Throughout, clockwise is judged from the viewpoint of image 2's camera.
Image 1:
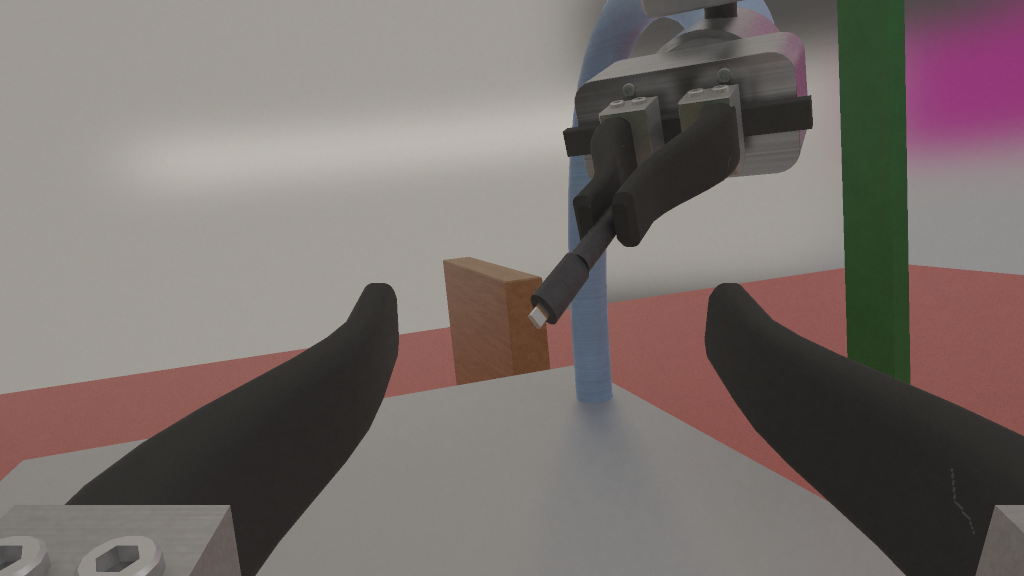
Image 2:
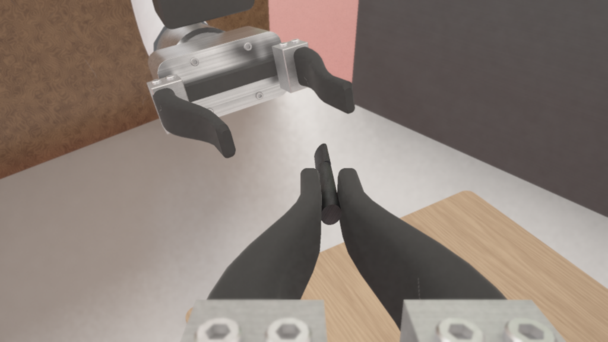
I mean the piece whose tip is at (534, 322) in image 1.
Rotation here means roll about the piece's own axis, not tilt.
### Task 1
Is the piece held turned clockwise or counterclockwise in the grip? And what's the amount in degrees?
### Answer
Clockwise, 28°
